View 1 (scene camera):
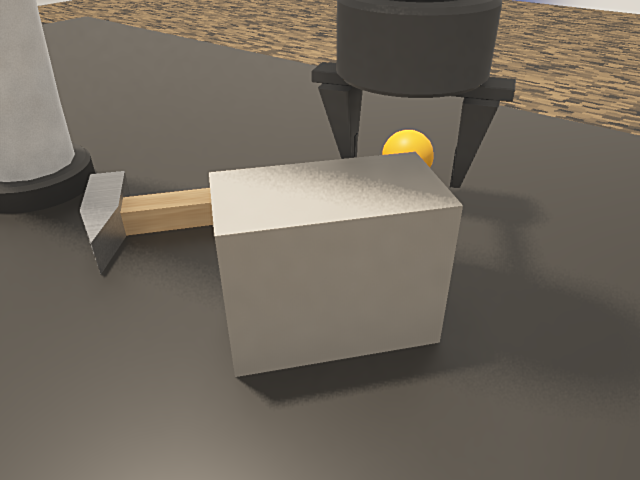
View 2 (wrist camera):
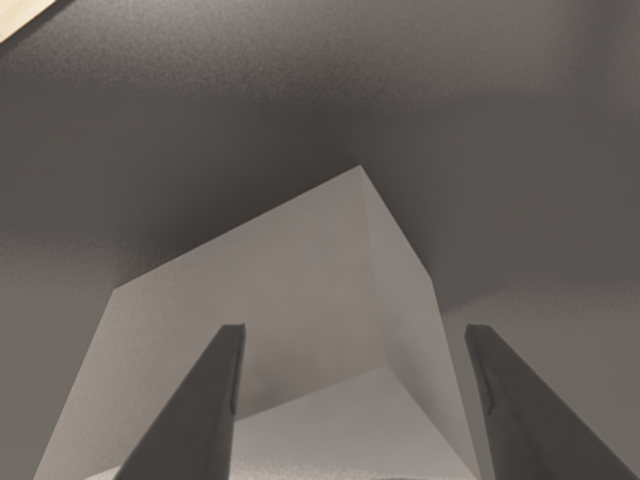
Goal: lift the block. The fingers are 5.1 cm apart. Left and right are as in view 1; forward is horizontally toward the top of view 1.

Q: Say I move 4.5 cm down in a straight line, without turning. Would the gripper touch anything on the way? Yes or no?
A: Yes
